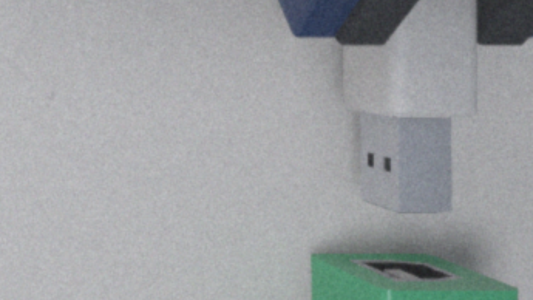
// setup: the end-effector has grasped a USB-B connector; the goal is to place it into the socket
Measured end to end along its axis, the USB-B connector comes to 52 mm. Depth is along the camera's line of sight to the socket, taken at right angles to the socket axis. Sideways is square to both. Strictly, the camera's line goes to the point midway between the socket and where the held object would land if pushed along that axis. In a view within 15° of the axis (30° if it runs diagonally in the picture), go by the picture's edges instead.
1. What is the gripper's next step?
It's lined up and straight, so push it straight in.
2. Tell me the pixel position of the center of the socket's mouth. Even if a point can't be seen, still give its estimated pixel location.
[408, 270]
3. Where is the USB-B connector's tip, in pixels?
[408, 207]
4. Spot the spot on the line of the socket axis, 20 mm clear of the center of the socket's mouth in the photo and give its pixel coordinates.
[406, 112]
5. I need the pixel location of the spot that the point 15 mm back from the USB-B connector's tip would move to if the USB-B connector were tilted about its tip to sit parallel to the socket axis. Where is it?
[407, 88]
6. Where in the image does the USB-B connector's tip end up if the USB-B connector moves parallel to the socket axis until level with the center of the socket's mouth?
[408, 270]
